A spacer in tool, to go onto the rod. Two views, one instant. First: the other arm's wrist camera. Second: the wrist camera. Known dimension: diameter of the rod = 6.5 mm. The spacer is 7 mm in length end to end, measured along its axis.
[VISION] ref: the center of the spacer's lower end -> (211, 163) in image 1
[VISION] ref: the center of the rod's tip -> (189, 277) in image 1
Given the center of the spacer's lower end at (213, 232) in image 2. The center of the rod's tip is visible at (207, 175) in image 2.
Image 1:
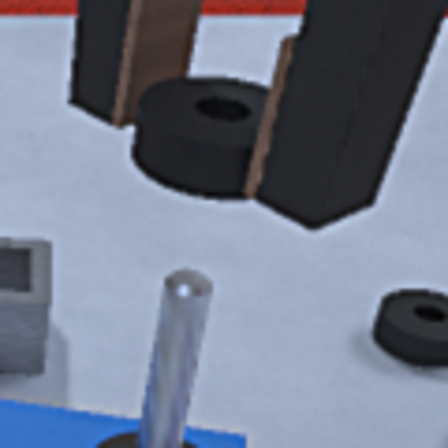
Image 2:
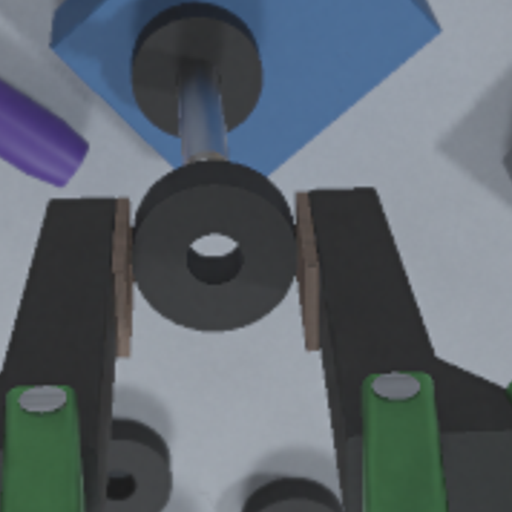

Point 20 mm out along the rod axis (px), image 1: (215, 141)
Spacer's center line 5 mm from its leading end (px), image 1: (219, 126)
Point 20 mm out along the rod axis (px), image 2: (214, 243)
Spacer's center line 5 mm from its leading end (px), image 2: (214, 250)
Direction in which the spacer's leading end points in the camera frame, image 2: [-0.02, -0.42, 0.91]
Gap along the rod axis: 17 mm
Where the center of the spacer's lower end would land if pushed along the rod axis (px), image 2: (207, 175)
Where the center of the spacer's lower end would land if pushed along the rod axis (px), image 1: (189, 278)
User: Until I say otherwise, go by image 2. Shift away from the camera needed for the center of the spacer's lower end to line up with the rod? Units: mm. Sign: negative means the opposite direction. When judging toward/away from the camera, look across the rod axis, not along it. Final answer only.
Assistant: 0
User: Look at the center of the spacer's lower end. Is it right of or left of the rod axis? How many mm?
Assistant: 0 mm
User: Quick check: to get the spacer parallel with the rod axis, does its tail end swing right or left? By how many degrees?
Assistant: Right, 2°
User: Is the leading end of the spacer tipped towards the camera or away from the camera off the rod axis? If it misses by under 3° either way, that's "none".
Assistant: none
